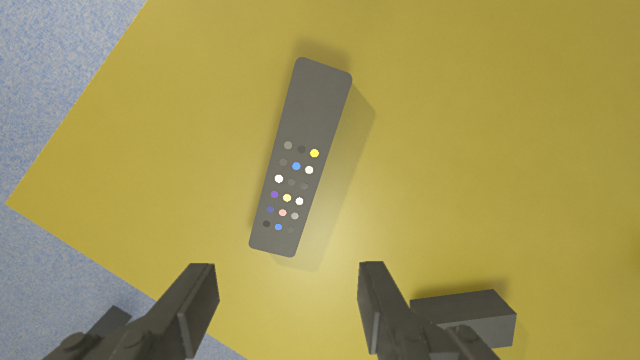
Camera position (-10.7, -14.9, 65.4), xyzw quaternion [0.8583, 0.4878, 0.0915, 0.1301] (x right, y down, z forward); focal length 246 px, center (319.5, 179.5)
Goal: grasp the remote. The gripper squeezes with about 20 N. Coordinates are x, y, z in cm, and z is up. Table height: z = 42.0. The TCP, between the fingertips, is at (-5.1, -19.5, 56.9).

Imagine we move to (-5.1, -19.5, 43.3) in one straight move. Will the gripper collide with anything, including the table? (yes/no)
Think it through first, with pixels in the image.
Path of the gripper's tip: (288, 281) to (301, 179)
Height above the table: 14.9 cm to 1.3 cm
After 13.1 cm, a finger hits the remote at (266, 171).
Answer: yes
